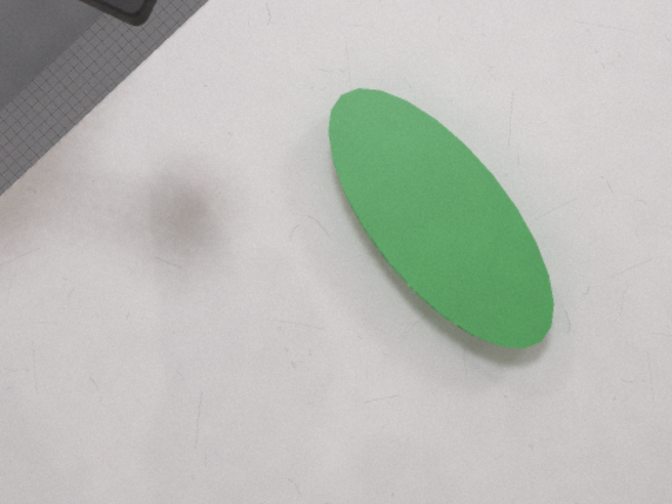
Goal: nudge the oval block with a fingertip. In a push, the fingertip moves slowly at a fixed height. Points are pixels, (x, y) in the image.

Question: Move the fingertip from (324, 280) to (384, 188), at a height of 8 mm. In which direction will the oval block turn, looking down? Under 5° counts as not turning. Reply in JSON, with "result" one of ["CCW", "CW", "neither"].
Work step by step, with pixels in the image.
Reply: In the image, it goes mostly up.
The center of mass is at (438, 219).
The push's line passes left of the center of mass.
Pushing up, left of the center of mass, turns it clockwise.
Answer: {"result": "CW"}
